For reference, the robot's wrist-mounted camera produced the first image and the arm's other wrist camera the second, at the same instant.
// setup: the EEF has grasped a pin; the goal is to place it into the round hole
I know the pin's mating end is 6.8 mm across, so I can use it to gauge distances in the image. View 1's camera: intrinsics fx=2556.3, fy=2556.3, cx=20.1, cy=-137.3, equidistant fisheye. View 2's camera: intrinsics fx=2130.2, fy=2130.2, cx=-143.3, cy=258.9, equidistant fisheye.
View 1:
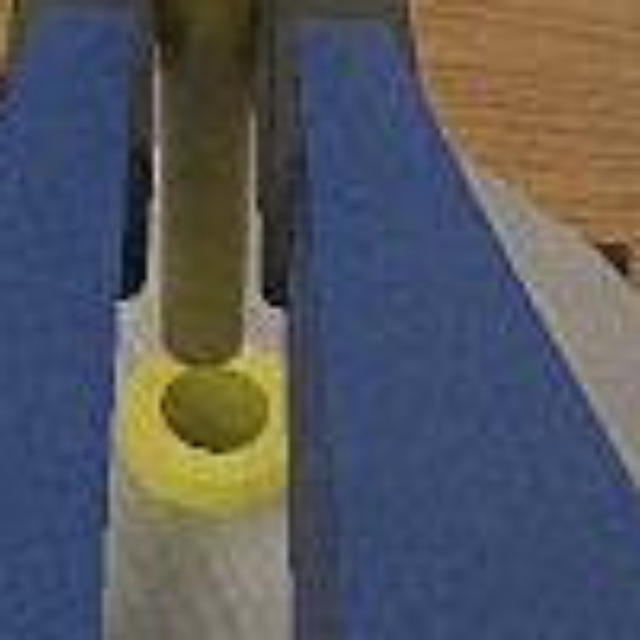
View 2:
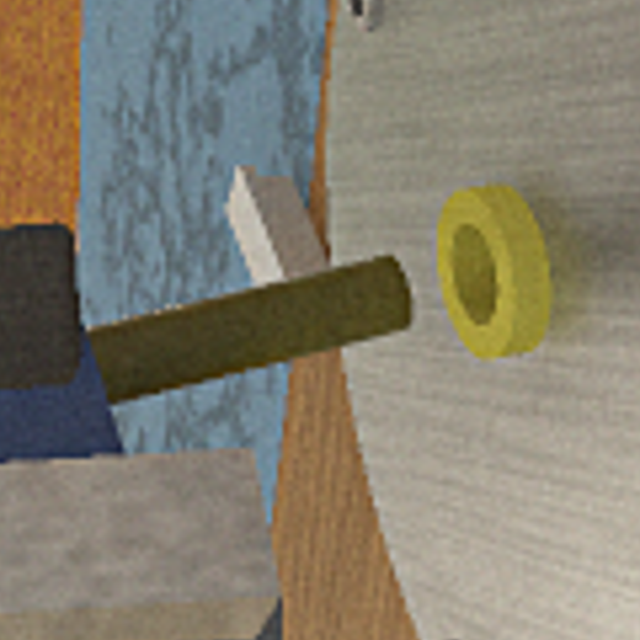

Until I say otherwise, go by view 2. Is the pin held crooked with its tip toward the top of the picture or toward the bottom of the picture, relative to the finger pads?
Up

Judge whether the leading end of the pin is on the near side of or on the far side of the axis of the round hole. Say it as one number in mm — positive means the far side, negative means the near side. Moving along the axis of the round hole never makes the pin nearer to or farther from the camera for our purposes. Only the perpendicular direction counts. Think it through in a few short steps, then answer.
View 2: tip at [396, 292], round hole at [474, 274]
View 1: tip at [202, 334], round hole at [215, 408]
Let g be the gap along the axis, d the offset away from view 2's camera, and s the offset downward in view 2
s ≈ 0.3 mm
In view 2 it looks 6.9 mm out along the axis: 0.91 g + 0.42 d = 6.9
In view 1 it looks -1.9 mm across the axis (right is positive): -0.56 d - 0.83 s = -1.9
Solving: g = 6.2 mm, d = 2.9 mm
Answer: 2.9
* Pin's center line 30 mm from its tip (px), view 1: [207, 64]
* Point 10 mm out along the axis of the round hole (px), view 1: [226, 330]
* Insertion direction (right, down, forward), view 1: [-0.03, 0.76, 0.65]
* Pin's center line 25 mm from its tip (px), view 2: [123, 360]
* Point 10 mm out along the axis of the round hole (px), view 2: [368, 294]
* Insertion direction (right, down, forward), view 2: [0.98, -0.16, 0.15]
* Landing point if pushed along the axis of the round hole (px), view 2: [460, 280]
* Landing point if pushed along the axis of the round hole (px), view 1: [195, 382]

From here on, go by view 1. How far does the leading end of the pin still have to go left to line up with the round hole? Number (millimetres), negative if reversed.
-1.8

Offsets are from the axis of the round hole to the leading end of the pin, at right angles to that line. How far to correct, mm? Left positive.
-1.8 mm
